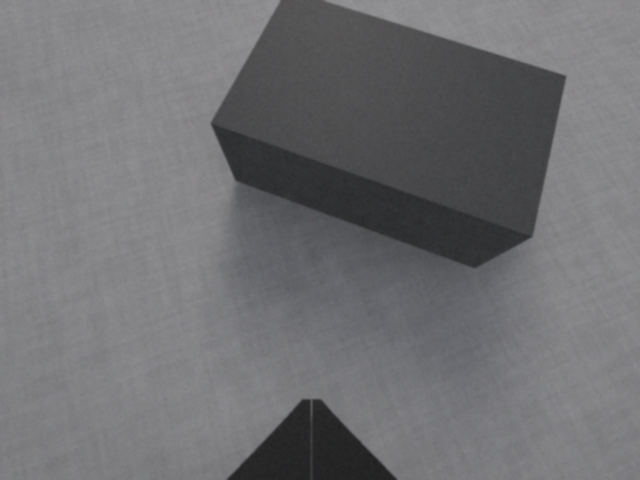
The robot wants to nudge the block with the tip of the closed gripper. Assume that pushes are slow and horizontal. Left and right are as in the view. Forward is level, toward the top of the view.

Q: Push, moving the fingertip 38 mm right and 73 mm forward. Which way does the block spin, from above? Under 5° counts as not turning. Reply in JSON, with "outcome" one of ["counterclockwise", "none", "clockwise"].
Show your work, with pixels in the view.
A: The push goes from (311, 406) to (412, 197).
In the view, it goes mostly up.
The center of mass is at (383, 133). Projected to the push's height, it's at (377, 154).
The push's line passes right of the center of mass.
Pushing up, right of the center of mass, turns it counterclockwise.
Answer: {"outcome": "counterclockwise"}

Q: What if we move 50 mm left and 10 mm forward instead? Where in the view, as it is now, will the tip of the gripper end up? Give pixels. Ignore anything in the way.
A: (156, 371)

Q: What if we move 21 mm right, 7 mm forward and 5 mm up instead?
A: (379, 384)

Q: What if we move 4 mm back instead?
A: (311, 418)
